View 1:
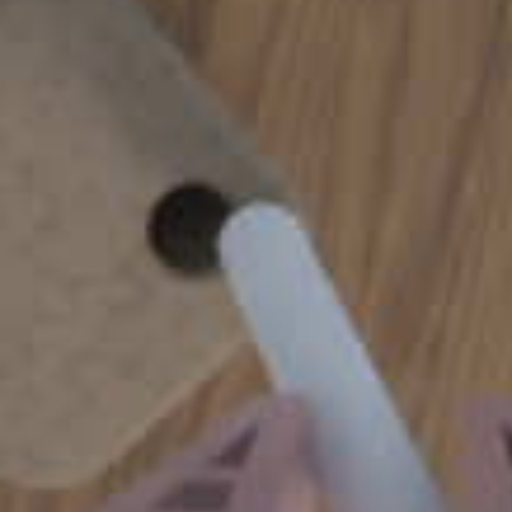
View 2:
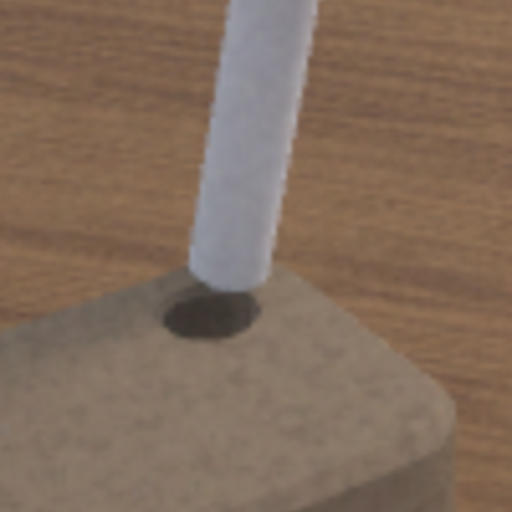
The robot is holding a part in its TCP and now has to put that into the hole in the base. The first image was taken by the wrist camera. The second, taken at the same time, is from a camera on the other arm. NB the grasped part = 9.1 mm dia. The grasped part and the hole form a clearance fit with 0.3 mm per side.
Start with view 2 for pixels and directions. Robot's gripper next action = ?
Swing the part's back end 10 degrees left and 4 degrees farther from the camera, pivoting on its leading end. Shift the part 2.4 mm left and 6.6 mm closer to the camera. Then slide it straight in.
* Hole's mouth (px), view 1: x=193, y=230
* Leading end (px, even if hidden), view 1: x=258, y=239
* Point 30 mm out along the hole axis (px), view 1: x=257, y=299
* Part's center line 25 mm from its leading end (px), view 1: x=307, y=343
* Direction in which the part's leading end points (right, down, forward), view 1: [-0.26, -0.43, 0.87]
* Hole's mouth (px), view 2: x=207, y=311
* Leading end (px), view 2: x=227, y=273
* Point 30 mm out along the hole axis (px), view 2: x=193, y=66
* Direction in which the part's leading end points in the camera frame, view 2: [-0.19, 0.78, 0.59]
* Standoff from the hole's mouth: 0.9 mm
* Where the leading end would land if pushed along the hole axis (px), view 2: x=227, y=279
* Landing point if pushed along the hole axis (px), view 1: x=256, y=237
